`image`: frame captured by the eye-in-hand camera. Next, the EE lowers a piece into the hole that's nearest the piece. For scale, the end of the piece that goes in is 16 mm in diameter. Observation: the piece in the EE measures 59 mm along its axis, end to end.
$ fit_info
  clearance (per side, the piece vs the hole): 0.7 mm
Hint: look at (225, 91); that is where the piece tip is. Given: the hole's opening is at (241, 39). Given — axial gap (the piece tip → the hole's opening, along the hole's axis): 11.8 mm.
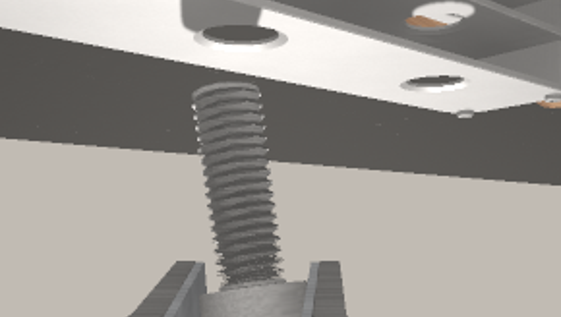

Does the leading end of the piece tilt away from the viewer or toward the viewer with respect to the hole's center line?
Away
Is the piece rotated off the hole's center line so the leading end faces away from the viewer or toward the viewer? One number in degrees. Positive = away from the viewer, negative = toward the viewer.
4
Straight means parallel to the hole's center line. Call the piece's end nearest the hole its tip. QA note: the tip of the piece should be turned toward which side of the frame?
Right
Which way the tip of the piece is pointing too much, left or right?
It points too much to the left.
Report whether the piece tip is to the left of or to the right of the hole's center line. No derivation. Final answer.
Left
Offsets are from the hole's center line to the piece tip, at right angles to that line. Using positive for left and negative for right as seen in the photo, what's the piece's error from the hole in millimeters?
+4.0 mm
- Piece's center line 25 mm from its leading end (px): (240, 199)
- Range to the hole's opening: 18.0 cm
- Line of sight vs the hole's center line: 74°
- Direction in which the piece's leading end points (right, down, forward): [-0.14, -0.99, 0.00]
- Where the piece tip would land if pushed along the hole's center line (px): (223, 38)
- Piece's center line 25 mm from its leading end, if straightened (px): (229, 201)
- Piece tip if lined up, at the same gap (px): (243, 91)
